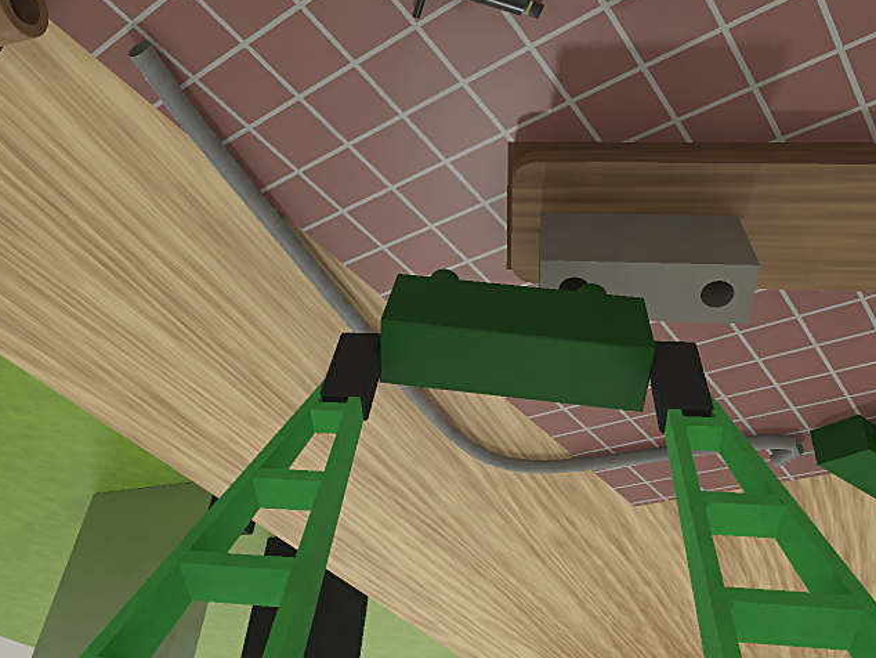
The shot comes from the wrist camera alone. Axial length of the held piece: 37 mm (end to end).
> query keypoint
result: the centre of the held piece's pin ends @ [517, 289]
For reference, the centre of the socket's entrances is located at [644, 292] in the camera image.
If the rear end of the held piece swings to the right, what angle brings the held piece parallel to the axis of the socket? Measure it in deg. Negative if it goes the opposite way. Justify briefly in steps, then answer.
Leading end at [517, 289]
30 mm back along its center line: [513, 350]
If it were straight, that would be at [514, 362]
The difference has a component of 0.7 px to the right
At about 4.48 px/mm, that's 0.7 / 4.48 = 0.2 mm
Its rear end leans asin(0.2 / 30) = 0° that way
=> 0
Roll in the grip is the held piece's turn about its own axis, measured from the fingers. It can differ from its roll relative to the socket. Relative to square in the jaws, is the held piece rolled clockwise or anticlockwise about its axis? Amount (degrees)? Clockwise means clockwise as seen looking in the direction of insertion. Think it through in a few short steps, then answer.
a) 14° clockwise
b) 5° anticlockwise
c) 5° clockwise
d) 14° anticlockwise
Across its leading end, its midline runs from [429, 280] to [606, 298]
Square in the fingers, that would run from [429, 287] to [607, 291]
So it's rolled about 5° clockwise
=> c
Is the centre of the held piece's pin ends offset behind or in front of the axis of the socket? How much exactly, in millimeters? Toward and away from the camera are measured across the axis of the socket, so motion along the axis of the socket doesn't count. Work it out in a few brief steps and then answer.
Leading end at [517, 289], socket at [644, 292]
Gap along the axis ≈ 12.0 mm
Pushed straight in, it lands at [518, 264]
Its miss has a component of 37.8 px toward the viewer
Scale that way ≈ 3.13 px/mm
Offset = 37.8 / 3.13 = 12.1 mm
=> in front, 12.1 mm
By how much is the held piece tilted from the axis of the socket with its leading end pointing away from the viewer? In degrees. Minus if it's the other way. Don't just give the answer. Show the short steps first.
Leading end at [517, 289]
30 mm back along its center line: [513, 350]
If it were straight, that would be at [514, 362]
The difference has a component of 11.1 px toward the viewer
At about 3.57 px/mm, that's 11.1 / 3.57 = 3.1 mm
Its rear end leans asin(3.1 / 30) = 6° that way, so its leading end points away from the viewer
=> 6
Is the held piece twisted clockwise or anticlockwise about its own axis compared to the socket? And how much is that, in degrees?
clockwise, 4°
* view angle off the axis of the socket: 34°
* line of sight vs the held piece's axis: 27°
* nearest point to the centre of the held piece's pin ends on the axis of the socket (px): [650, 318]
